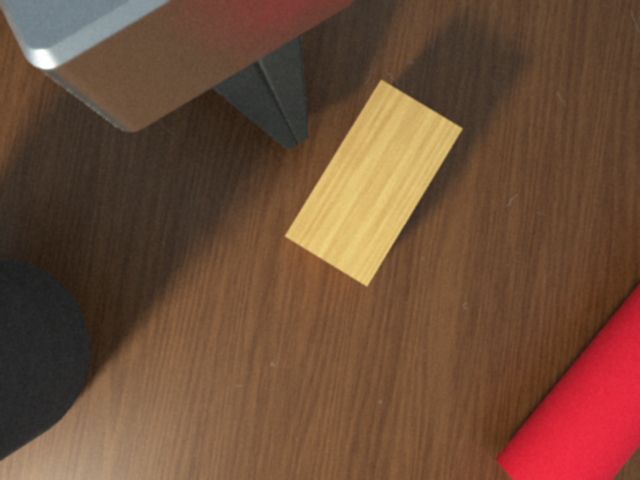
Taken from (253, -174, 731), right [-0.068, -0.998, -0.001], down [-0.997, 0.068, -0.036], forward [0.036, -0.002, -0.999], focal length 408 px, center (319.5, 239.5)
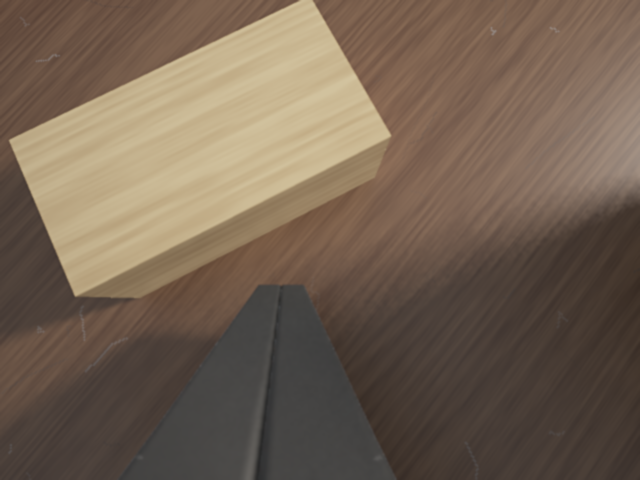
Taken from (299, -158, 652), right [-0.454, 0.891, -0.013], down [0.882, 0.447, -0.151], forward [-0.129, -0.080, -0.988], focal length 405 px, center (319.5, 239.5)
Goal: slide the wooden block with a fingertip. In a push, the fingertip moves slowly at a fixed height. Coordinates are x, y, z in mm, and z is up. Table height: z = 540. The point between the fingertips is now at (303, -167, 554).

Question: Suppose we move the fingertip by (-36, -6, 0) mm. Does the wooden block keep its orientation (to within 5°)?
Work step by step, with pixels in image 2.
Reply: The push goes from (283, 300) to (328, 161).
In image 2, it goes mostly up.
The center of mass is at (216, 161).
The push's line passes right of the center of mass.
Pushing up, right of the center of mass, turns it counterclockwise.
Answer: No.

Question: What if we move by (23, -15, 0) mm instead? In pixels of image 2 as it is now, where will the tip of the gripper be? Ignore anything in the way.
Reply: (182, 359)

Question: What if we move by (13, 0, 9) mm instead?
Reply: (250, 356)

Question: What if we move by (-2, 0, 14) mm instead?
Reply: (281, 290)

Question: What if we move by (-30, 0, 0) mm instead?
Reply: (339, 193)

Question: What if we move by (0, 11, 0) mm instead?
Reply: (325, 322)

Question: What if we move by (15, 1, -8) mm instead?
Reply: (262, 353)

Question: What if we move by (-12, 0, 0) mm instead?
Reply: (307, 254)
